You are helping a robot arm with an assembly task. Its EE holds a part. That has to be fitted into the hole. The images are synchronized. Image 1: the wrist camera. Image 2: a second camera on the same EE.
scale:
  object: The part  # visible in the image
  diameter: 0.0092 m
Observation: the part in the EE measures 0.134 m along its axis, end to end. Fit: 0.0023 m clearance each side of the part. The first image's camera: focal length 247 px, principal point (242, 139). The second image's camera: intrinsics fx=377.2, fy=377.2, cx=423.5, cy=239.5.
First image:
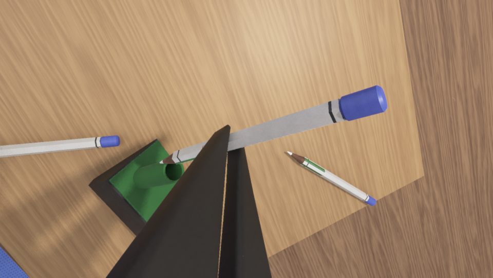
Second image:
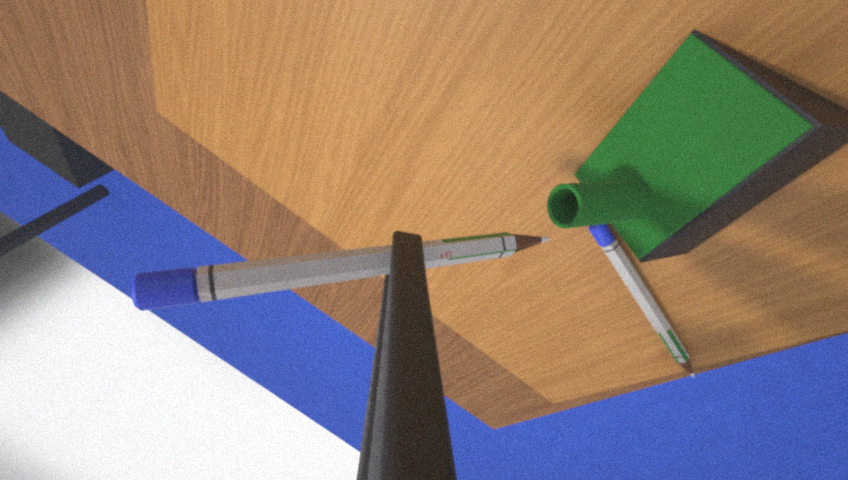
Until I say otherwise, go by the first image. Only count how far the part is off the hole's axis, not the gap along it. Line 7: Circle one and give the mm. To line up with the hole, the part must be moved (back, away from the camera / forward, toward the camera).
Back, away from the camera, 11.1 mm
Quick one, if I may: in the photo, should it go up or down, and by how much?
Down, 7.7 mm
